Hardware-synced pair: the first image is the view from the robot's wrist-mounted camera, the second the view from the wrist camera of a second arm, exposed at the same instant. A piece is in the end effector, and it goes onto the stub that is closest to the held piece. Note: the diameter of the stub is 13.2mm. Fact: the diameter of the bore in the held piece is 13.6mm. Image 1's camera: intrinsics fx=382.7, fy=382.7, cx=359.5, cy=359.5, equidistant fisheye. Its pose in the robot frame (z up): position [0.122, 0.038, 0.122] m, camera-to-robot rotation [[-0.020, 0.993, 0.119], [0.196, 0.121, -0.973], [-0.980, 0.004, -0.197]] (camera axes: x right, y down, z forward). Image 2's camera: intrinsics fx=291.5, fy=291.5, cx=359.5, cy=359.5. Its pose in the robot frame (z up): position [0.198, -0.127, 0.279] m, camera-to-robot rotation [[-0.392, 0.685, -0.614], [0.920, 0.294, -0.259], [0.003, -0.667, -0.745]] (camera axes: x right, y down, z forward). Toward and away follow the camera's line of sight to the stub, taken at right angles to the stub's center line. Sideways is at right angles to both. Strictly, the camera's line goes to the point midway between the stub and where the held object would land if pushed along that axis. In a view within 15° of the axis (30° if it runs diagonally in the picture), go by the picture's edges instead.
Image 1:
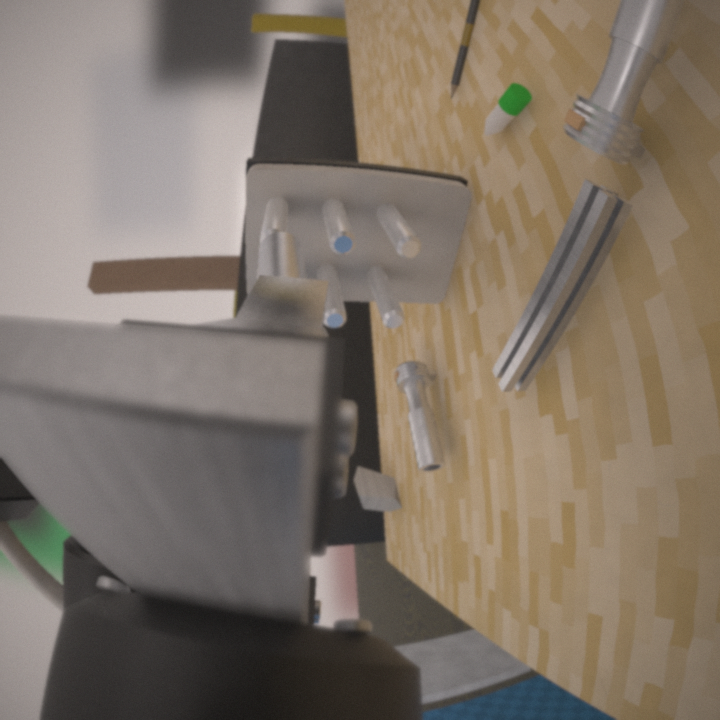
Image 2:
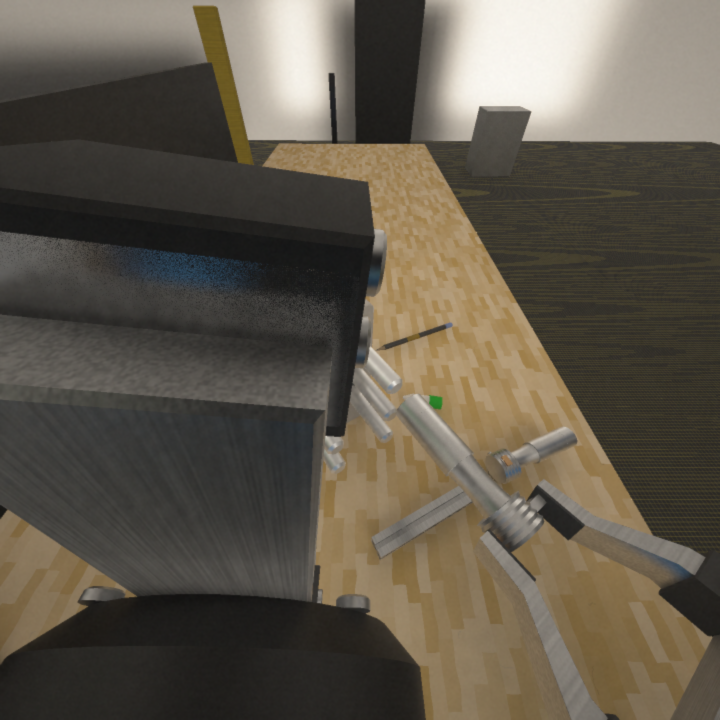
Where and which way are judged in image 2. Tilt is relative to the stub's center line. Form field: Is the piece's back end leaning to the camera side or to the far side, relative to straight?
The back end leans 2° to the far side.
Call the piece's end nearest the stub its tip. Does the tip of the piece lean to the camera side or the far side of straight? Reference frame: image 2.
It leans to the camera side, by 2°.
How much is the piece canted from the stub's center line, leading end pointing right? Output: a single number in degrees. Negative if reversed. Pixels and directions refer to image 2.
+1
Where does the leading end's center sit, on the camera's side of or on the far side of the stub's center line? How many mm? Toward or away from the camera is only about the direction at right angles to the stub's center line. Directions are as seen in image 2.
3.8 mm to the far side
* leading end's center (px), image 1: [280, 251]
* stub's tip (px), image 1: [272, 242]
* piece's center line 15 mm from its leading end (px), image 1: [281, 266]
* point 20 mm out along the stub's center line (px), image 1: [271, 260]
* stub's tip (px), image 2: [396, 388]
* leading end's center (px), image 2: [408, 404]
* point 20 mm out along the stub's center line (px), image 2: [417, 411]
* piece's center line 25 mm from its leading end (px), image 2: [435, 436]
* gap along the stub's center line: 11.8 mm
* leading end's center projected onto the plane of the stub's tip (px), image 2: [396, 391]
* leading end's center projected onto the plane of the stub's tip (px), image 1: [281, 241]
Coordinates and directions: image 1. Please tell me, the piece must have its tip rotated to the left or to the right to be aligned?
To the right.
